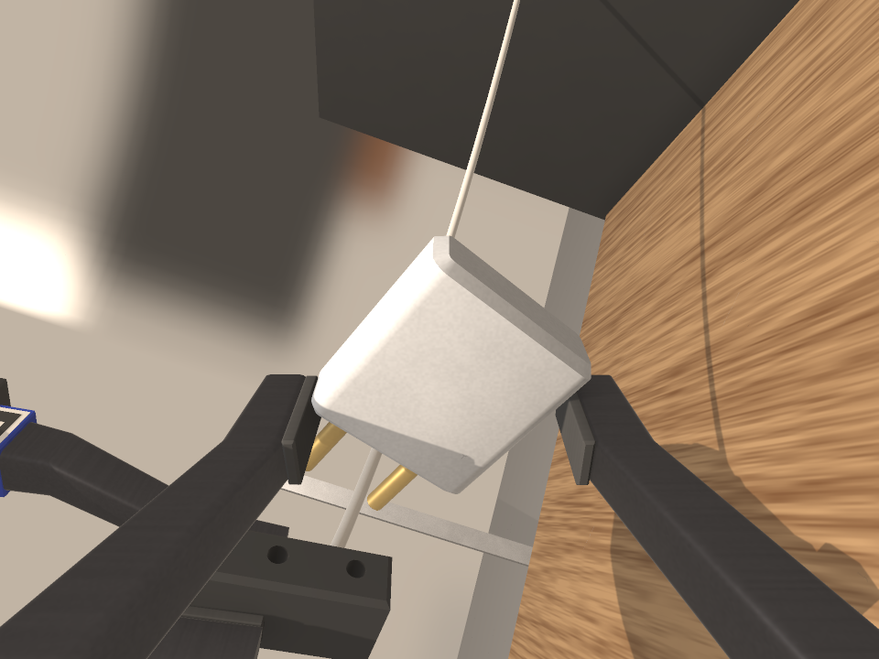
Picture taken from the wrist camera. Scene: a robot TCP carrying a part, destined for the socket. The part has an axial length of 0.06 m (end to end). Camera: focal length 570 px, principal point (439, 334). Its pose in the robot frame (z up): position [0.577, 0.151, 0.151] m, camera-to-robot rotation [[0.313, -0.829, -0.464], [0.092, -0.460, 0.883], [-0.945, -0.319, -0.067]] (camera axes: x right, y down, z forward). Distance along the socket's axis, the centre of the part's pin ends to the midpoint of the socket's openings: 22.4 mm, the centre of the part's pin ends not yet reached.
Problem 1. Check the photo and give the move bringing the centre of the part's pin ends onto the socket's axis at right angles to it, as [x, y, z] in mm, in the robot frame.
[0.0, -3.6, -1.0]

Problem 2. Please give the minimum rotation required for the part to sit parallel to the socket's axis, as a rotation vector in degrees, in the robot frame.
[0, -20, -1]

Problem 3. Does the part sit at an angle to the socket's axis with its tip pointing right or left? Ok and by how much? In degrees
Left, 20°

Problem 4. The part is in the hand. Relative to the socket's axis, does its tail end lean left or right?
Right

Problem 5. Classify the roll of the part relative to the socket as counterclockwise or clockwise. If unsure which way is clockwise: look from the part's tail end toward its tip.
Clockwise

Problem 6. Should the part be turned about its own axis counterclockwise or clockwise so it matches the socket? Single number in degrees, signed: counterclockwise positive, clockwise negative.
+3

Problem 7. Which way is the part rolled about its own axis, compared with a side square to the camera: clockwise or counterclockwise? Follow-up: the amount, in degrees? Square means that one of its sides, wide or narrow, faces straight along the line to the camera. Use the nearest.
Counterclockwise, 23°

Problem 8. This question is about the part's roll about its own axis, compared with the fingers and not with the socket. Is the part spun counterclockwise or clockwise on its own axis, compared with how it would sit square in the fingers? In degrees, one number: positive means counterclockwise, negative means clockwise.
-1

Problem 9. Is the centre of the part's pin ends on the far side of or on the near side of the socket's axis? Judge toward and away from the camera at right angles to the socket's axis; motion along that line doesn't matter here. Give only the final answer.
Far side

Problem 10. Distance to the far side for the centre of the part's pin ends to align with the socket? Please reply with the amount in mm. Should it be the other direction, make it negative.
-3.6

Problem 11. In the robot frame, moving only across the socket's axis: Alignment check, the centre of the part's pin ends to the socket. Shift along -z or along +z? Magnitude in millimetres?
-z, 1.0 mm

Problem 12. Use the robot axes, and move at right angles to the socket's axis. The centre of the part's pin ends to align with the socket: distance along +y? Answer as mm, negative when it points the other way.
-3.6

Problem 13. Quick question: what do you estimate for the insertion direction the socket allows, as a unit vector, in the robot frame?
[-1.00, 0.00, 0.00]
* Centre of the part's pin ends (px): (339, 484)
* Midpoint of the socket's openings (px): (317, 561)
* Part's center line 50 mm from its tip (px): (484, 337)
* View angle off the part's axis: 50°
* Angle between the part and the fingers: 88°
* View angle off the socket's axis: 38°
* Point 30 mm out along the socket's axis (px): (348, 472)
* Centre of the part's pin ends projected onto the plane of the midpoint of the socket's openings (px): (317, 548)
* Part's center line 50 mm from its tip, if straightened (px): (402, 295)
